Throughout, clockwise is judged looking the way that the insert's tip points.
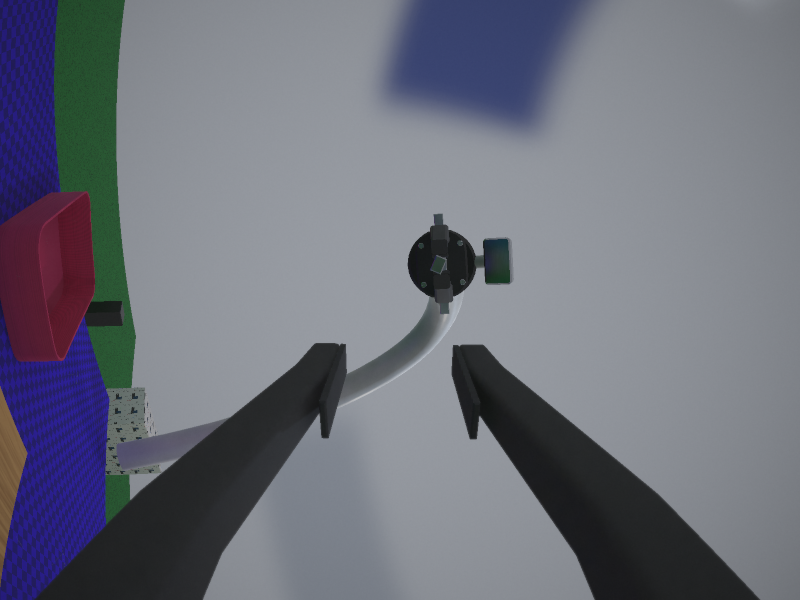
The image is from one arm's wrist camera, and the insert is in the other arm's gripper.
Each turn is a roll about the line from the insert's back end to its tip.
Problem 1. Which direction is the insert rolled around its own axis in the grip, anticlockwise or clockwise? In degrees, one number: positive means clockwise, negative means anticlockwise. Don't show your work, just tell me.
-27
